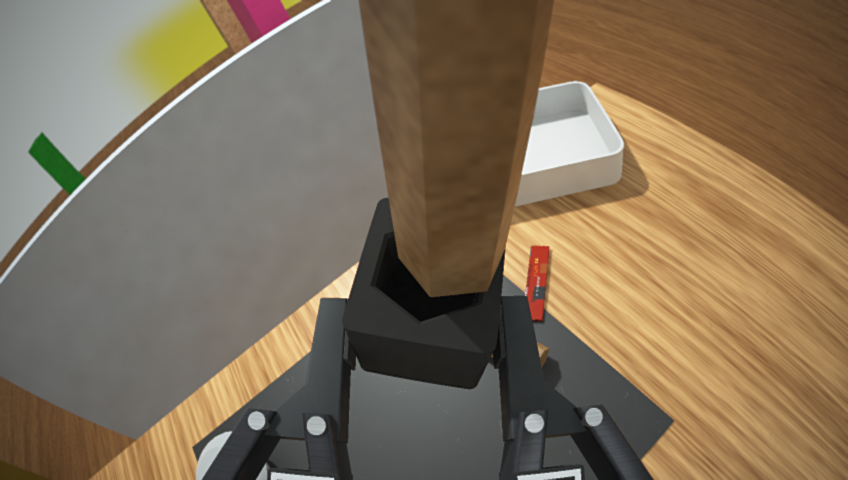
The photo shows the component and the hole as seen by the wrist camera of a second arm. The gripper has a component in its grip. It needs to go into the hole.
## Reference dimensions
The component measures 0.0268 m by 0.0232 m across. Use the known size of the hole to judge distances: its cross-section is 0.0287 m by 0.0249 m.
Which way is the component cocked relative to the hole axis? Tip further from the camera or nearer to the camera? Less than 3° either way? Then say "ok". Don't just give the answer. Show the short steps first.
Tip at (452, 252)
50 mm back along its center line: (458, 81)
If it were straight, that would be at (471, 76)
The difference has a component of 5.2 px nearer to the camera
At about 3.4 px/mm, that's 5.2 / 3.4 = 1.5 mm
Its rear end leans asin(1.5 / 50) = 2° that way, so its tip points further from the camera
Answer: ok
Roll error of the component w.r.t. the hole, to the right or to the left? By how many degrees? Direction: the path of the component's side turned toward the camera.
left, 15°
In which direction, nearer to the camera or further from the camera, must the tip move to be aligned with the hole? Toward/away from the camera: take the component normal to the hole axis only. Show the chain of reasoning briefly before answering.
Tip at (452, 252), hole at (431, 267)
Gap along the axis ≈ 1.2 mm
Pushed straight in, it lands at (452, 254)
Its miss has a component of 14.0 px further from the camera
Scale that way ≈ 3.43 px/mm
Offset = 14.0 / 3.43 = 4.1 mm
Answer: nearer
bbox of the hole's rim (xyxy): [376, 222, 483, 317]
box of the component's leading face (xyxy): [401, 213, 503, 296]
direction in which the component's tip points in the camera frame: [0.03, 0.54, 0.84]
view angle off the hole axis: 31°
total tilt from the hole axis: 3°
